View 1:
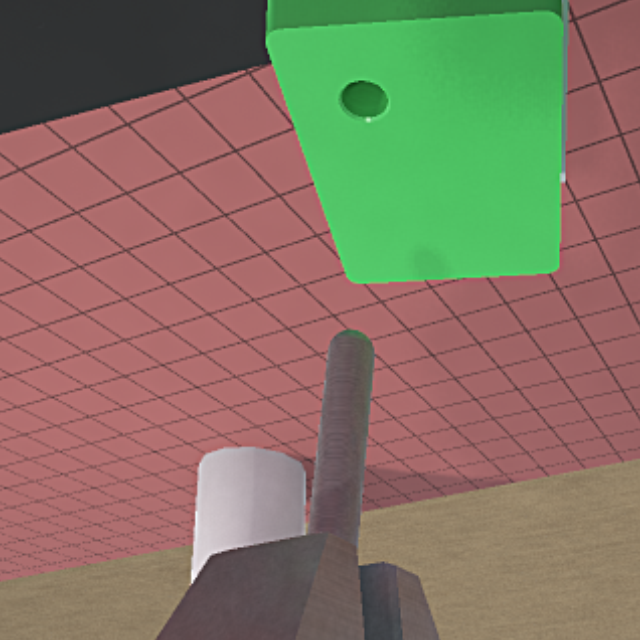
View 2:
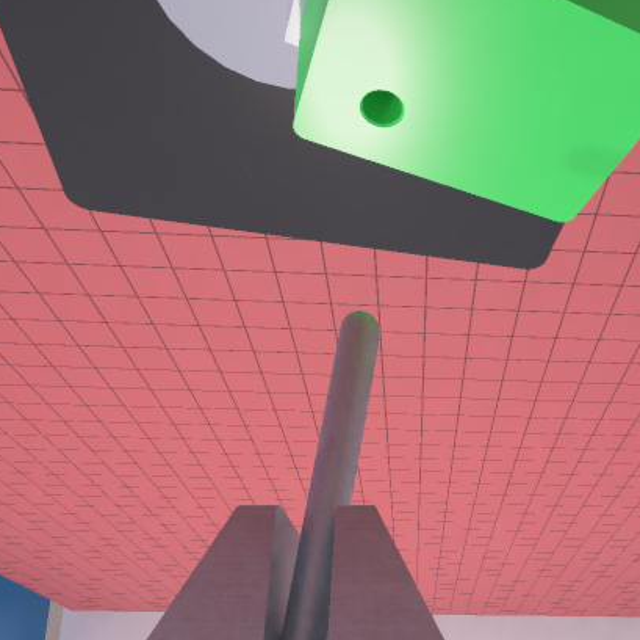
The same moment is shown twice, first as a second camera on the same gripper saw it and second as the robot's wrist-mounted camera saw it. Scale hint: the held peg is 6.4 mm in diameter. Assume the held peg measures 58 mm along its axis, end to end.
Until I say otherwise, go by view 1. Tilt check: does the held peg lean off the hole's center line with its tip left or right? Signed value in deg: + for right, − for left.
3.7
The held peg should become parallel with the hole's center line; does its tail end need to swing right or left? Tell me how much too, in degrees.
3.7° right
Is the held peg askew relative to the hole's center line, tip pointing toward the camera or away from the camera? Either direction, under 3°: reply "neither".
Away
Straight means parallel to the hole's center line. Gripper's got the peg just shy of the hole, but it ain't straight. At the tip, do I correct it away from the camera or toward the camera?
Toward
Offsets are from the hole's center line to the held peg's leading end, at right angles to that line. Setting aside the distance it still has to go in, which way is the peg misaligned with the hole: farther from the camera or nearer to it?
Nearer
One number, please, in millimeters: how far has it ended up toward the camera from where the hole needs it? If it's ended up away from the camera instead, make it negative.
+1.7 mm
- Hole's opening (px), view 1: (364, 101)
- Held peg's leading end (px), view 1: (353, 334)
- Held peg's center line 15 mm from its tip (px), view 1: (344, 427)
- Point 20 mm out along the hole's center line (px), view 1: (362, 214)
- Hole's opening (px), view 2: (382, 109)
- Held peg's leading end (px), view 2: (363, 314)
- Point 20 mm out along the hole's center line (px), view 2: (379, 205)
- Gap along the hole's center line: 40.9 mm
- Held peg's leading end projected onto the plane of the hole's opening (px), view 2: (370, 108)
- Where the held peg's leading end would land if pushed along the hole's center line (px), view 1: (358, 92)
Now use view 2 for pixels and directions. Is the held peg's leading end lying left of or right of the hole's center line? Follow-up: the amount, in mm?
2.0 mm left
